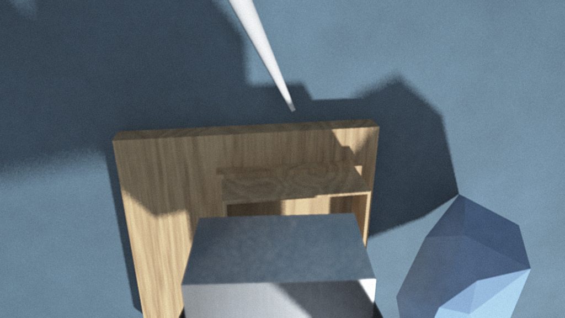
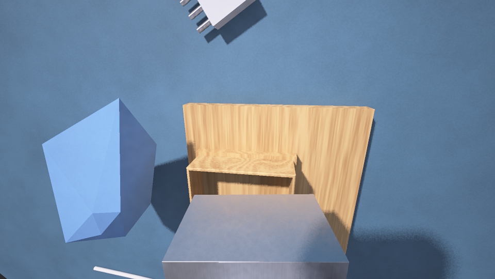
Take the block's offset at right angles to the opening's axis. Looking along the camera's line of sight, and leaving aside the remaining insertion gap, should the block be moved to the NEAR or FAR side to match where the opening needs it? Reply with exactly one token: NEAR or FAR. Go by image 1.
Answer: FAR

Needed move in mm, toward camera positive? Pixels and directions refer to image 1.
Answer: -4.4 mm

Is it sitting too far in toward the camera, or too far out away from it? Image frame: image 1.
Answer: Too far in toward the camera

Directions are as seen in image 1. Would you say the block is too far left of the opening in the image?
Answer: Yes

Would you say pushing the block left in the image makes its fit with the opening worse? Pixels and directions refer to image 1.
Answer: Yes

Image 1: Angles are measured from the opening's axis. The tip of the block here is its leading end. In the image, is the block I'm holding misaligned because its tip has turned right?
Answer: Yes
